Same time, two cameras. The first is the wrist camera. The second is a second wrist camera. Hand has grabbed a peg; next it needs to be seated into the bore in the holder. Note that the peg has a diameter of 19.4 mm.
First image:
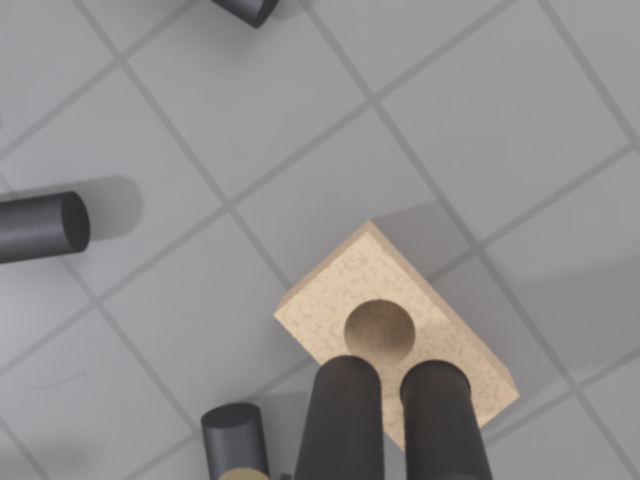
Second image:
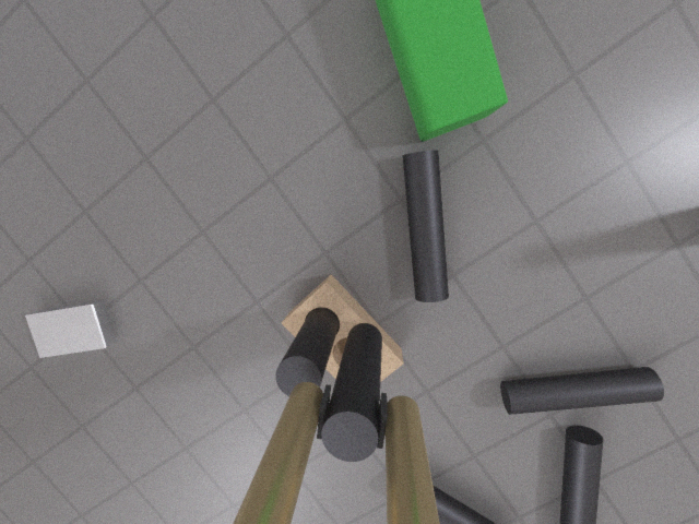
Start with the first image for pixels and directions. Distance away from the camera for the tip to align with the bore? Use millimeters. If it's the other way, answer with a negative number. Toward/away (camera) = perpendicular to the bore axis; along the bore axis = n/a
-14
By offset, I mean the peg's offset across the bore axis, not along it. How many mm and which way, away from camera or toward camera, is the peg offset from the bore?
14 mm away from the camera.
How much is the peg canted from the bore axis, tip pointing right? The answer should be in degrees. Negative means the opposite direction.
-1
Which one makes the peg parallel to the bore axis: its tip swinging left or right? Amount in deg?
Right, 1°
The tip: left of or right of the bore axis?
Left
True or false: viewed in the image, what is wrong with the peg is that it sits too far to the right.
False
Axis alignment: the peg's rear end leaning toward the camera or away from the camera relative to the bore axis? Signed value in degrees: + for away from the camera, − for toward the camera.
-1
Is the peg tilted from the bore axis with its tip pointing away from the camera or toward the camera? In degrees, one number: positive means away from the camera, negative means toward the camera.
1
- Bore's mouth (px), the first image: [379, 333]
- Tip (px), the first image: [347, 387]
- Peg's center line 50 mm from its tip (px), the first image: [339, 473]
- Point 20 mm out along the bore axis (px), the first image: [378, 357]
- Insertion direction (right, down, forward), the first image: [0.09, -0.19, 0.98]
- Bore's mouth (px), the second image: [350, 353]
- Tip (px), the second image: [364, 339]
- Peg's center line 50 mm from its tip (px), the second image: [357, 386]
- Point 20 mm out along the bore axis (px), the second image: [347, 369]
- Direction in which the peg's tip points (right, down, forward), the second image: [0.11, -0.21, 0.97]
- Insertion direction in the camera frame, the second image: [0.09, -0.19, 0.98]
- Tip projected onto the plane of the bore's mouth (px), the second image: [365, 333]
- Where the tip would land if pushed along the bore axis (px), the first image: [349, 375]
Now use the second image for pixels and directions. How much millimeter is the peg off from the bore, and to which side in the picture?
7 mm to the right
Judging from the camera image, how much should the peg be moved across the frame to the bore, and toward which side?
7 mm toward the left
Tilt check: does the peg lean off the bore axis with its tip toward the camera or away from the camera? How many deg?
Toward, 1°
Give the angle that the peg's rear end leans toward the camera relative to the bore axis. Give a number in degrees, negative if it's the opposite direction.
-1
